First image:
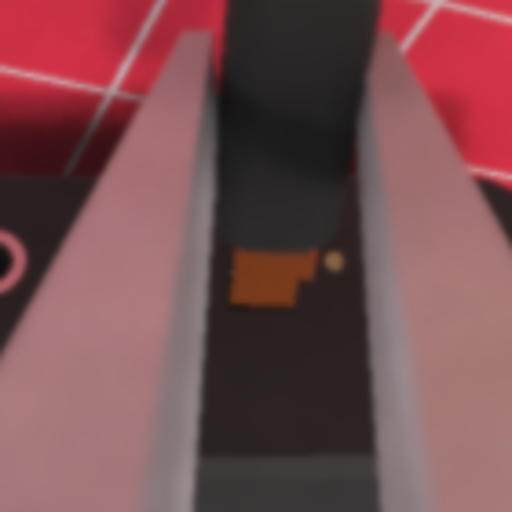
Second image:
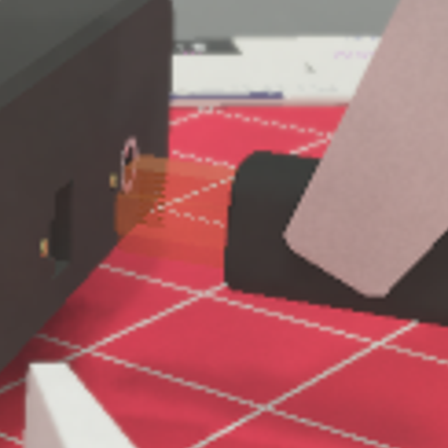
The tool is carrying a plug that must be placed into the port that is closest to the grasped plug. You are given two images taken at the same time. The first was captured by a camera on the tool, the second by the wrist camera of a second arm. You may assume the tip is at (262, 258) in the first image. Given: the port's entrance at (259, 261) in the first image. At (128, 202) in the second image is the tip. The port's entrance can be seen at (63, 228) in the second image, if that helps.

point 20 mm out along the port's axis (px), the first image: (265, 166)
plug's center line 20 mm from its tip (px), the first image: (277, 153)
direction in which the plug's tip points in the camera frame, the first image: [-0.09, 0.67, 0.74]
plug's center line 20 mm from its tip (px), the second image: (278, 225)
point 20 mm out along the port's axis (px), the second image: (209, 246)
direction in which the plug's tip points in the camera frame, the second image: [-0.88, -0.16, 0.45]
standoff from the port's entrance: 8.8 mm
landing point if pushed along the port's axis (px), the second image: (64, 195)
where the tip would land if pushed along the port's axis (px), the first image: (259, 298)
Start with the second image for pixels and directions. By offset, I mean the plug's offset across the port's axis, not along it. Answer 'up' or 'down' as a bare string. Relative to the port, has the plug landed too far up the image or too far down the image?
up
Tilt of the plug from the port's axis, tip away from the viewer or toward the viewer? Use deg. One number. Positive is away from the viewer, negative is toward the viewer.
2.0
